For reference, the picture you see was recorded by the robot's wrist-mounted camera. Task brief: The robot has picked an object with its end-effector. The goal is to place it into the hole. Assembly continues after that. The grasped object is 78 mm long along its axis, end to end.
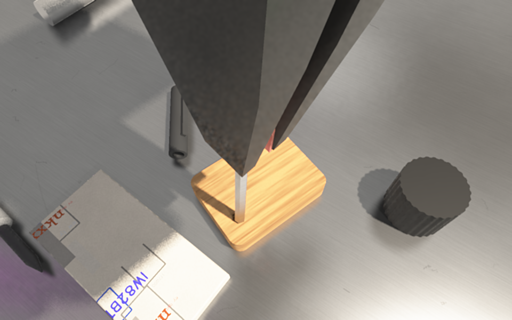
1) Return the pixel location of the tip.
[239, 218]

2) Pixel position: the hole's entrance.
[237, 216]

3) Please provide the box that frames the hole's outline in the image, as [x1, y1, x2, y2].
[232, 211, 243, 222]

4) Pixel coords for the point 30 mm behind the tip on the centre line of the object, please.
[240, 186]

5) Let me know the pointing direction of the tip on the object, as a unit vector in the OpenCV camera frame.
[-0.05, 0.57, 0.82]

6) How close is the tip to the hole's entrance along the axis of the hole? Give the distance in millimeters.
0.9 mm

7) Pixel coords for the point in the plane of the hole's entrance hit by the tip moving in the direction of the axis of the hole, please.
[240, 219]

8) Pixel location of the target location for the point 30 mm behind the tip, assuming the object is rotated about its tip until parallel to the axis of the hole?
[235, 191]

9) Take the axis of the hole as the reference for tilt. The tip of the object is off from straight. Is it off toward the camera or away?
toward

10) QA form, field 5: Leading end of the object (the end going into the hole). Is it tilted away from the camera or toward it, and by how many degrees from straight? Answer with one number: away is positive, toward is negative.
-3°

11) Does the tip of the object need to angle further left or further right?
Further right

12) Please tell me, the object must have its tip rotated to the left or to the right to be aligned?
To the right.

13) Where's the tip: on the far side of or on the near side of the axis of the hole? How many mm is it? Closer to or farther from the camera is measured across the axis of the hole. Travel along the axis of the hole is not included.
near side, 1.6 mm

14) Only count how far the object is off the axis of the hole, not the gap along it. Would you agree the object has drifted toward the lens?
Yes

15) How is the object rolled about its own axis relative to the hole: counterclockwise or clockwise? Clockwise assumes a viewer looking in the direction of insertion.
clockwise

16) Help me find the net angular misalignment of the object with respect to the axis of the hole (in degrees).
6°
